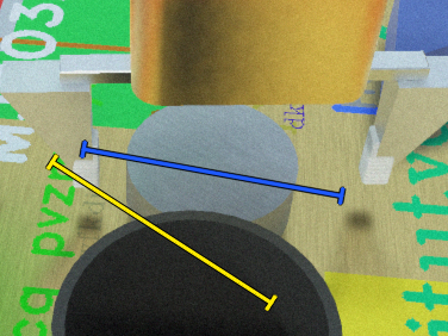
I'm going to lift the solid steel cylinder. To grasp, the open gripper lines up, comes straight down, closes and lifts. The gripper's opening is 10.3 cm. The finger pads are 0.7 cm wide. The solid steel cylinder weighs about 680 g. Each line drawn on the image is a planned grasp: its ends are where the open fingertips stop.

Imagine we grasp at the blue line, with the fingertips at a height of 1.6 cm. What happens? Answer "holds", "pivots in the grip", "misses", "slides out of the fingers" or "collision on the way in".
holds
